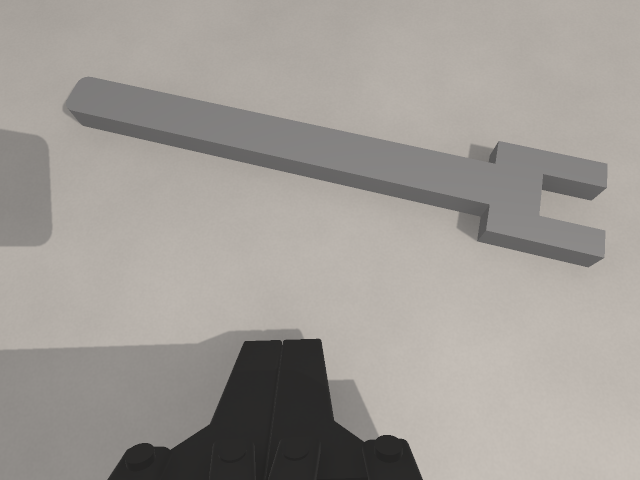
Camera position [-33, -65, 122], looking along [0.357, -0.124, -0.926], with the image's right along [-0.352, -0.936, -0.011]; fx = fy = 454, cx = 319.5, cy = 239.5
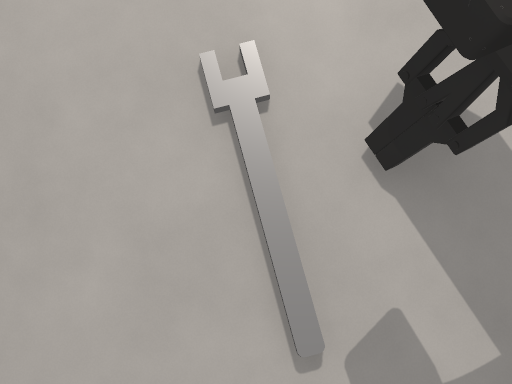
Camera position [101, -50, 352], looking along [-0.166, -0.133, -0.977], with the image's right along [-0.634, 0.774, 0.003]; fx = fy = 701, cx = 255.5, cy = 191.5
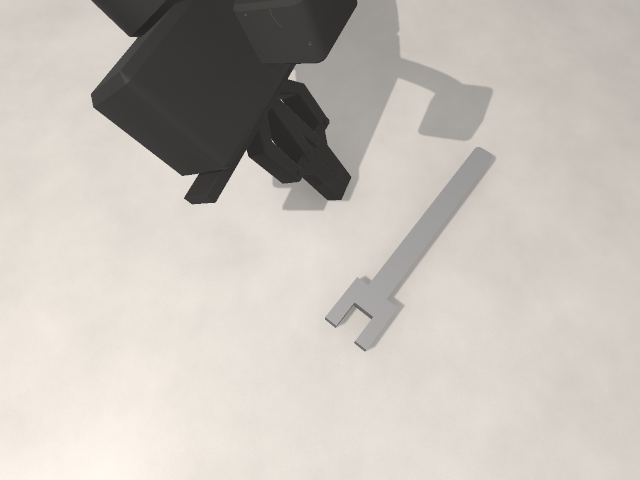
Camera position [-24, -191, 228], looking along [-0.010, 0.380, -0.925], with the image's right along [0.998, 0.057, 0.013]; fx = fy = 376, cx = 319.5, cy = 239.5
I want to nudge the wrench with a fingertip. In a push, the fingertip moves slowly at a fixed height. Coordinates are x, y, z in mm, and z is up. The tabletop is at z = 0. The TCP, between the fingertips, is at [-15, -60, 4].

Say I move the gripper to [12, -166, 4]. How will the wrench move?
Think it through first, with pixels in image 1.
The push goes from [283, 362] to [584, 149].
In image 1, it goes mostly right.
The center of mass is at [346, 159].
The push's line passes below the center of mass.
Pushing right, below the center of mass, turns it counterclockwise.
Answer: It slides, and turns counterclockwise by about 25° (seen from above).
